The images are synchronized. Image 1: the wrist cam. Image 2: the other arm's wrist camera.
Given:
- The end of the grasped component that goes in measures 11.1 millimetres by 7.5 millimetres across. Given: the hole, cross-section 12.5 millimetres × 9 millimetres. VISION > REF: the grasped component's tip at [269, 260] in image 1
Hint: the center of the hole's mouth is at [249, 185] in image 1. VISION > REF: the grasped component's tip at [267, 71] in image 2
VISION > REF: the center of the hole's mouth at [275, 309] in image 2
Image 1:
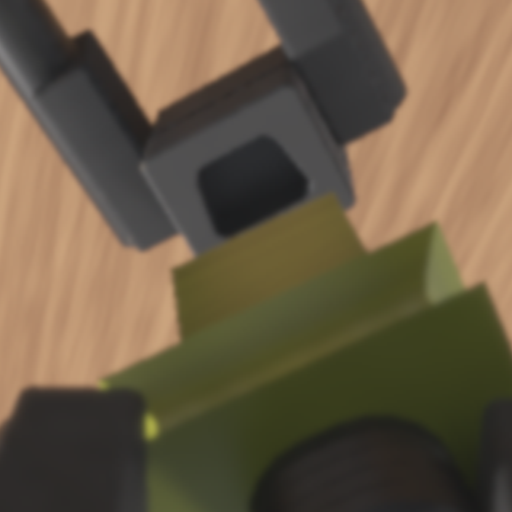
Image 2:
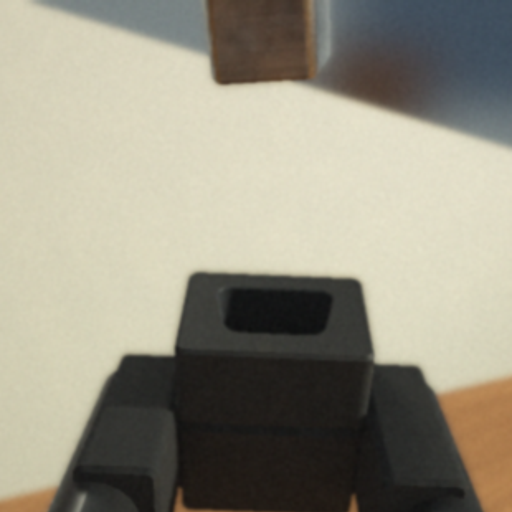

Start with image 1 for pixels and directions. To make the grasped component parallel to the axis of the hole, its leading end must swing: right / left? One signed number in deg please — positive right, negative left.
6
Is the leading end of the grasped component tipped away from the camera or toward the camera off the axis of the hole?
Away
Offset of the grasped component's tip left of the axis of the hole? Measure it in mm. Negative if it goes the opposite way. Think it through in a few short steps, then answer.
Leading end at [269, 260], hole at [249, 185]
Gap along the axis ≈ 23.5 mm
Pushed straight in, it lands at [269, 188]
Its miss has a component of 19.5 px right
Scale that way ≈ 8.79 px/mm
Offset = 19.5 / 8.79 = 2.2 mm
Answer: -2.2
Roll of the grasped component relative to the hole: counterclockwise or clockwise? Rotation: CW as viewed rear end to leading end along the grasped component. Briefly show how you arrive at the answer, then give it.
Across its leading end, its midline runs from [222, 282] to [316, 237]
Matched to the hole, that would run from [223, 285] to [314, 234]
So it's rolled about 4° clockwise
Answer: Clockwise
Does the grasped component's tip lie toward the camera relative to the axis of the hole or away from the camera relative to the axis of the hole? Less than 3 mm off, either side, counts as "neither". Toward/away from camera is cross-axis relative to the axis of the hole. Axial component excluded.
neither
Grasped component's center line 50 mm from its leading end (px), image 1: [346, 480]
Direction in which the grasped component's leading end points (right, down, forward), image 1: [-0.13, -0.40, 0.91]
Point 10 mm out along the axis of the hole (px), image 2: [279, 222]
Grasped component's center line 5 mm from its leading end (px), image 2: [262, 8]
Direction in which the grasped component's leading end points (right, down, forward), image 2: [0.09, 0.79, 0.60]
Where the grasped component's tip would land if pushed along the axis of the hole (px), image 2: [258, 302]
